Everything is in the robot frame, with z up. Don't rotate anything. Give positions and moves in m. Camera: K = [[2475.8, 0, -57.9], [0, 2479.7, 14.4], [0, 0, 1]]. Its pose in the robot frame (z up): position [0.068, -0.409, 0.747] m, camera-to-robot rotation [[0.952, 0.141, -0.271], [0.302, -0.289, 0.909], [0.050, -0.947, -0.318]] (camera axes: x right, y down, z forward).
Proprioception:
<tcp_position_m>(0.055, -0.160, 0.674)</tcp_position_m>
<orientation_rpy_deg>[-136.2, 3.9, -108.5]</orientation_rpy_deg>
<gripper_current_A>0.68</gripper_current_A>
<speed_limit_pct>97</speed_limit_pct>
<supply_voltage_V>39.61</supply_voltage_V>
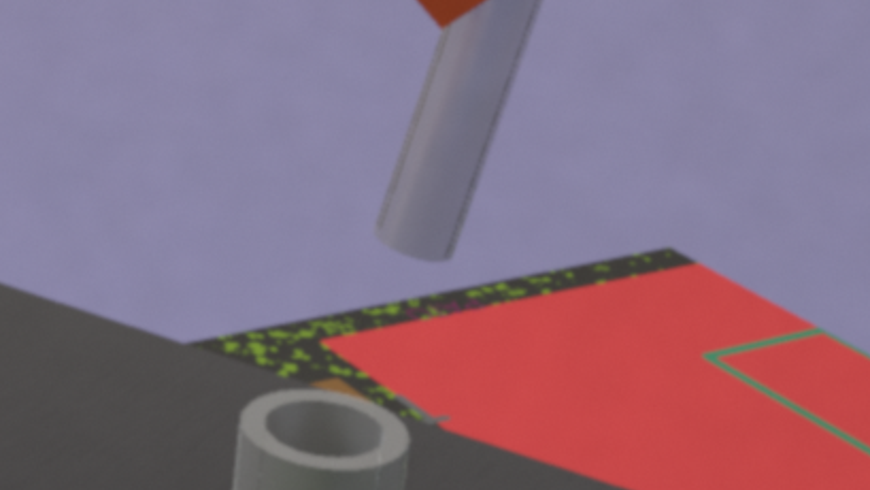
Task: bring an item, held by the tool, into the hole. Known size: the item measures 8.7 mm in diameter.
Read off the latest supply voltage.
39.61 V
